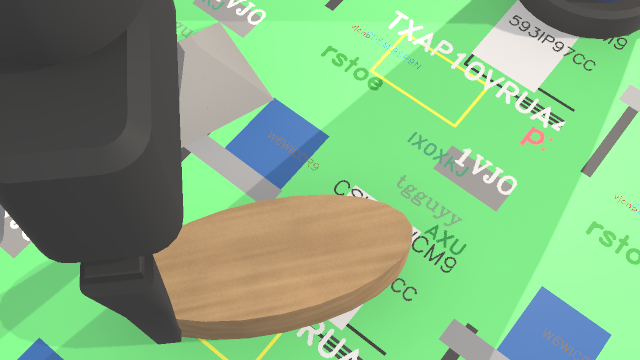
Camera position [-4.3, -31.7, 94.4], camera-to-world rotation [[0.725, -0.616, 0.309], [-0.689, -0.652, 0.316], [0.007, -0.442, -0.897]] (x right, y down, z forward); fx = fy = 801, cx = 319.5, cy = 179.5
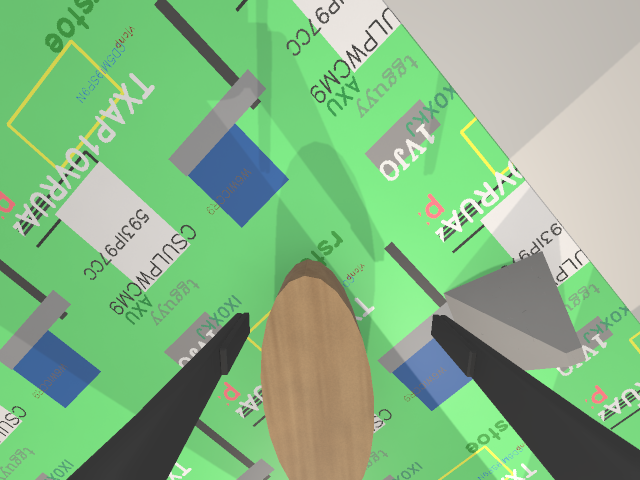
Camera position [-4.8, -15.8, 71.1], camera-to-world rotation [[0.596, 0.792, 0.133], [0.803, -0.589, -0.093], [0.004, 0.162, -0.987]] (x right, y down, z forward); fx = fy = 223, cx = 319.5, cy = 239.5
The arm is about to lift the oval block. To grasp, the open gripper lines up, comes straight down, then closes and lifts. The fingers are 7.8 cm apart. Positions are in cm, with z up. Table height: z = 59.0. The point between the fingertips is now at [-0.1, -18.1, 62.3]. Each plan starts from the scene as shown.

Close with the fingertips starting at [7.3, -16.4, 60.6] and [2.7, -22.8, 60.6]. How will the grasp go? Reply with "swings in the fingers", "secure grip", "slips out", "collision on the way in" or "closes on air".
collision on the way in

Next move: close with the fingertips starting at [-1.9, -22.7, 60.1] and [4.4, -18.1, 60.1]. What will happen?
It's held firmly, and lifts cleanly.

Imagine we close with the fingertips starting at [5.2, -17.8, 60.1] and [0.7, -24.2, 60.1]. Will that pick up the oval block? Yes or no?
Yes

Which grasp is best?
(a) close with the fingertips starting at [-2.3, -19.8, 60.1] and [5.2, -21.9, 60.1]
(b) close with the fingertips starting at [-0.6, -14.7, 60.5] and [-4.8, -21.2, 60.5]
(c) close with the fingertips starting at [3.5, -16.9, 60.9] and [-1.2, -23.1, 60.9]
(c)

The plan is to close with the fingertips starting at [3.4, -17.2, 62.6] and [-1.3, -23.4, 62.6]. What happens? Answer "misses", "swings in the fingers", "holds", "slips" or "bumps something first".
misses

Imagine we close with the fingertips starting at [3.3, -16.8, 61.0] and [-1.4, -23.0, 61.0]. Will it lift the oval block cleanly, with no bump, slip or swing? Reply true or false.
true

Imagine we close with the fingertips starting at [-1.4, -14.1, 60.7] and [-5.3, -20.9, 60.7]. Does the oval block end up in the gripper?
No

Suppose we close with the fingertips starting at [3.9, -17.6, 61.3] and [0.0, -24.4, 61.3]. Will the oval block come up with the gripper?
Yes

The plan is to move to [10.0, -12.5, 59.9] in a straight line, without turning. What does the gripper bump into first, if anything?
The oval block
